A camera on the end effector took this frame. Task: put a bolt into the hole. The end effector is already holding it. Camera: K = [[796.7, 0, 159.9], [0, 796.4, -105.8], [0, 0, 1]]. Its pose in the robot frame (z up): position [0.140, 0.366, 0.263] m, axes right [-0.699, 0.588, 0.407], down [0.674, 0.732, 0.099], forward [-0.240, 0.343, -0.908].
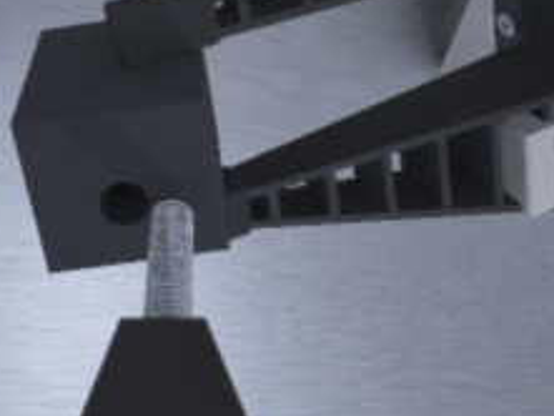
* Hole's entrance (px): (124, 204)
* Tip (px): (172, 216)
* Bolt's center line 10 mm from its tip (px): (169, 270)
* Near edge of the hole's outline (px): (125, 182)
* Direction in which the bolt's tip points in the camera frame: [0.05, -0.30, 0.95]
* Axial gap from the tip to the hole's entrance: 2 mm
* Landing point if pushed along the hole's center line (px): (172, 207)
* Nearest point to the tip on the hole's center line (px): (124, 213)
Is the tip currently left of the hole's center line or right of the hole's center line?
Right
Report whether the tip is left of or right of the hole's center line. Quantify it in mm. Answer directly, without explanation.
7 mm right
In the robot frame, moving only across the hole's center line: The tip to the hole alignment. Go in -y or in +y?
-y
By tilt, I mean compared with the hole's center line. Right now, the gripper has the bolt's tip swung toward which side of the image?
Right
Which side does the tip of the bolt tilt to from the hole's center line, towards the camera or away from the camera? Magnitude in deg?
1 deg towards
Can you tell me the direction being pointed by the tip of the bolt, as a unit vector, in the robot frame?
[-0.47, 0.13, -0.88]
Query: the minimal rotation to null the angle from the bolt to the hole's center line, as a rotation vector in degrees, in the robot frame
[-1, -2, 0]
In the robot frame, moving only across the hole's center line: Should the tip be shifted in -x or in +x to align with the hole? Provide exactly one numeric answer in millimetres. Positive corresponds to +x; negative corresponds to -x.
4
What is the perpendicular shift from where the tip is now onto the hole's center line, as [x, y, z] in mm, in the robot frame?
[4.4, -4.3, -2.7]
